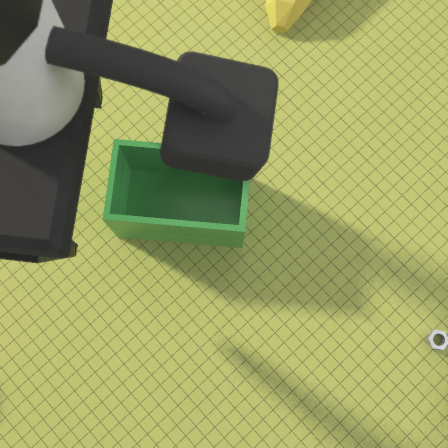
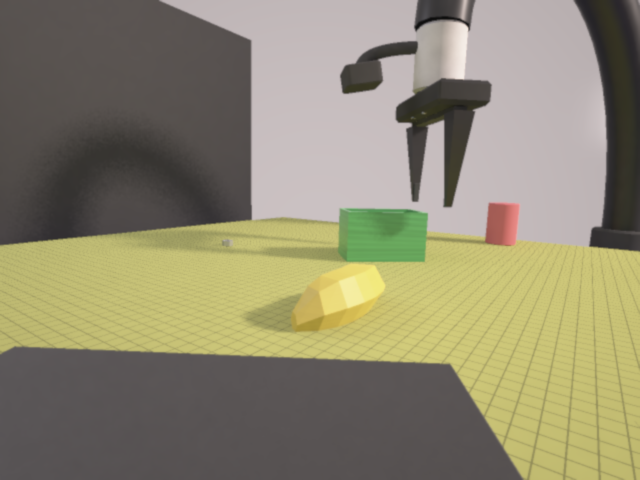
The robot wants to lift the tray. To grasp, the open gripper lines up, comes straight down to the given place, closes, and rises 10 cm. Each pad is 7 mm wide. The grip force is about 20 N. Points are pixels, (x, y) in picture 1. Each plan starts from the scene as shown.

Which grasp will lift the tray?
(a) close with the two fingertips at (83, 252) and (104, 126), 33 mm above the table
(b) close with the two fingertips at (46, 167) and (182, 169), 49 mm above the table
(b)

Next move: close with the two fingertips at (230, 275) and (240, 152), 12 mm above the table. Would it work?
Yes.

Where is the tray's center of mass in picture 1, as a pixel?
(181, 197)
